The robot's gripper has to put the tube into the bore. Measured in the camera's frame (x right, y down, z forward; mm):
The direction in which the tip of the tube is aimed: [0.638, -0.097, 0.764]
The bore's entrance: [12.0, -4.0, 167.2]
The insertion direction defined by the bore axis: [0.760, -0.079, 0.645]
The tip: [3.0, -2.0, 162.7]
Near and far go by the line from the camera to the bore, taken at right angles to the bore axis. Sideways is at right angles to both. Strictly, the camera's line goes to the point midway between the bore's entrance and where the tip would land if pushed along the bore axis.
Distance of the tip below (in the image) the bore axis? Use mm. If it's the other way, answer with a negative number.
1
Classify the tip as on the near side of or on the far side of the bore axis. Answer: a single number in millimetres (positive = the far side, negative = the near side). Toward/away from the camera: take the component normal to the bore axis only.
2
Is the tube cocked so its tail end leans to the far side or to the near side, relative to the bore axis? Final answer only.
near side
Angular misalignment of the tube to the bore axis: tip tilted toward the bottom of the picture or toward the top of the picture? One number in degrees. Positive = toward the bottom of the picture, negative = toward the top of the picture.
-2
